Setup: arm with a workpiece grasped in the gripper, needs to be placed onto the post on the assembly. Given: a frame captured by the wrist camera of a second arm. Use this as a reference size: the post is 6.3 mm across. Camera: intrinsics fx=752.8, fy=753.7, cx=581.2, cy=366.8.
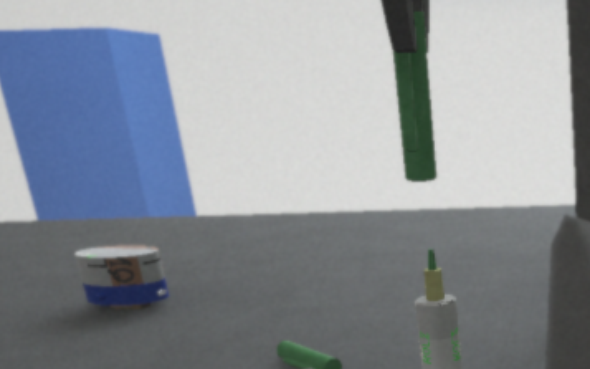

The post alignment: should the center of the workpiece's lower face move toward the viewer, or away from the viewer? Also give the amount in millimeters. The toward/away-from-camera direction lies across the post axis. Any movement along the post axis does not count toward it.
Can't tell exactly from this view: probably between 2.0 mm toward and 11.0 mm away. A closer look or another angle would help.

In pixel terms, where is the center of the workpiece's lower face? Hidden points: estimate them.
(421, 178)

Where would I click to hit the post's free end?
(430, 249)

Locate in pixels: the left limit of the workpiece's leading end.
(405, 179)

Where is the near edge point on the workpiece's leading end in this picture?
(421, 182)

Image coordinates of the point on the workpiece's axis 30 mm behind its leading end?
(412, 77)

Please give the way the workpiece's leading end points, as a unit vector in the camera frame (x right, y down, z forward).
[0.00, 0.90, 0.43]

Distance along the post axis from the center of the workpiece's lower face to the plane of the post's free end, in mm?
23.3 mm

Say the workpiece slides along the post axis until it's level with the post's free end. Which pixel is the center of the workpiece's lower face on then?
(428, 252)
